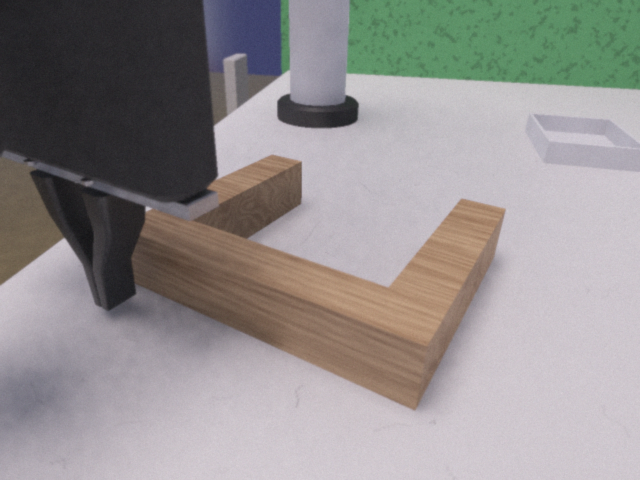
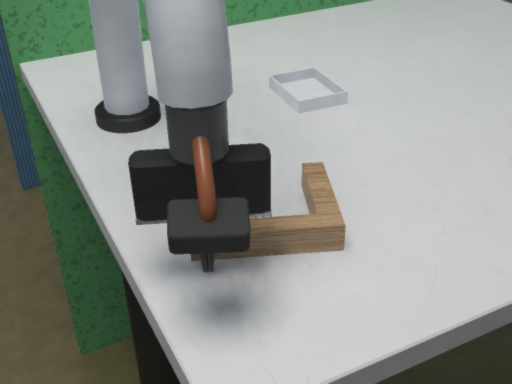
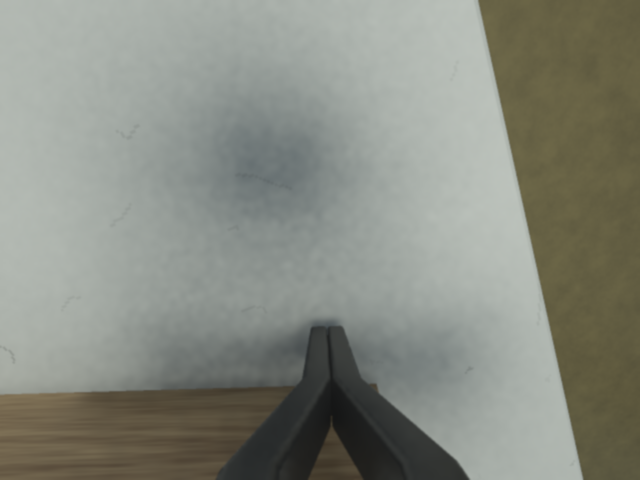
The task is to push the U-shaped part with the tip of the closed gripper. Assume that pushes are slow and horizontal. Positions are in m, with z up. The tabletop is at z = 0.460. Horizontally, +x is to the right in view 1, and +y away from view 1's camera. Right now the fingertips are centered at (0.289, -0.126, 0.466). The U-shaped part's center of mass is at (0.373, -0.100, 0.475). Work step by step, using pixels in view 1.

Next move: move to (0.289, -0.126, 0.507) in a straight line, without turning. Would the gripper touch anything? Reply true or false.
Path of the gripper's tip: (116, 298) to (96, 216)
Height above the table: 0.006 m to 0.047 m
Nothing is in the way.
Answer: false
